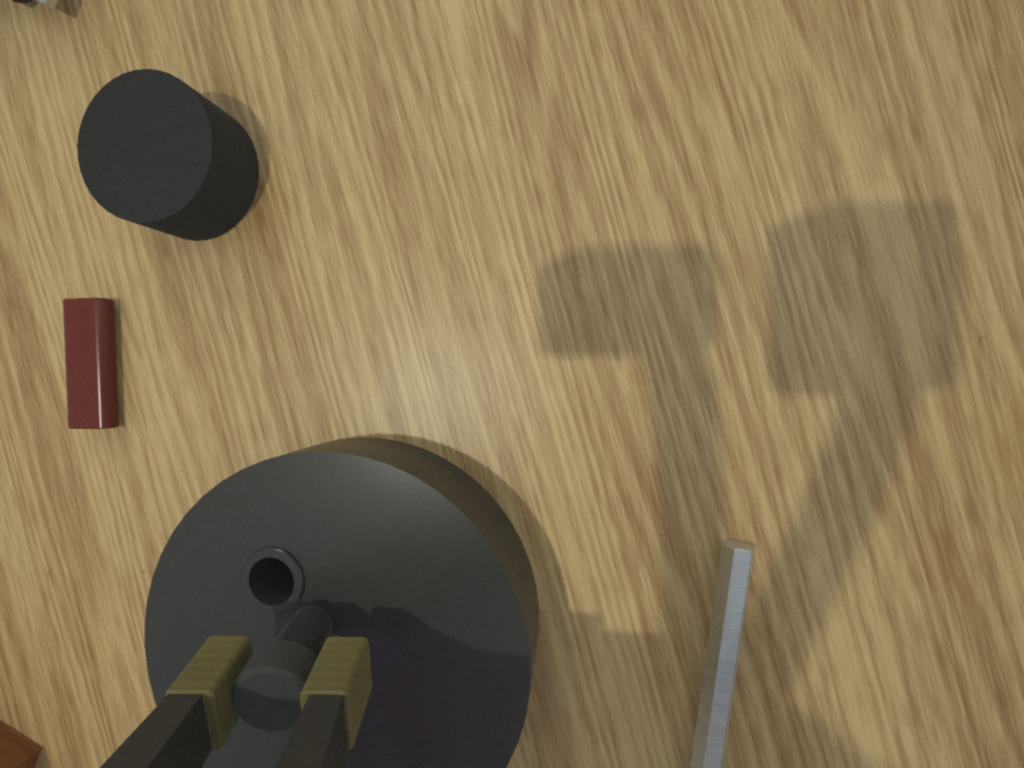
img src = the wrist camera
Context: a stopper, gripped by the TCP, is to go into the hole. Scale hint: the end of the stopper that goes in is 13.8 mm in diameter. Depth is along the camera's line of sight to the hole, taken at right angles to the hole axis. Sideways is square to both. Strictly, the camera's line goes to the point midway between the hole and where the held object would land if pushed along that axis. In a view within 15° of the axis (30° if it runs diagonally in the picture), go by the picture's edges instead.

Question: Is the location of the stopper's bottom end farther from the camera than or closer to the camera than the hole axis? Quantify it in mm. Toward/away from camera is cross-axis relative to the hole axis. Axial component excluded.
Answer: 4 mm closer

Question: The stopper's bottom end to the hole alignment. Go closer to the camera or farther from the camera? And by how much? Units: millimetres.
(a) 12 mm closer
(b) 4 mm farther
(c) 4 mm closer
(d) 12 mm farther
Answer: b

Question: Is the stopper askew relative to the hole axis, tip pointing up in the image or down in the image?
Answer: Up

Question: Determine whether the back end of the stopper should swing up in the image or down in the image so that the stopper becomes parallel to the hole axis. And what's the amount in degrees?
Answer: 15 degrees up

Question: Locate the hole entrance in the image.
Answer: [271, 581]

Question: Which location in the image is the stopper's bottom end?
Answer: [313, 621]

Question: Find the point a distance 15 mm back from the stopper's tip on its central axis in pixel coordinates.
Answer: [291, 662]

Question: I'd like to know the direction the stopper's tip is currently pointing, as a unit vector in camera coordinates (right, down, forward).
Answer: [-0.01, -0.25, 0.97]

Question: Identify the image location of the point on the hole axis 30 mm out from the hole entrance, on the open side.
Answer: [193, 636]

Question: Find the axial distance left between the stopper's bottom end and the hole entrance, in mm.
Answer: 2

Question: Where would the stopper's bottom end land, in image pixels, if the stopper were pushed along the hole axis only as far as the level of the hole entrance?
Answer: [316, 618]

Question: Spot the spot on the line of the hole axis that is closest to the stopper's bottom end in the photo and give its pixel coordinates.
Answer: [267, 583]

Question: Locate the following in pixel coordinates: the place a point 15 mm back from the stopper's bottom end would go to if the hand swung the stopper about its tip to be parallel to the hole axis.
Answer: [282, 651]
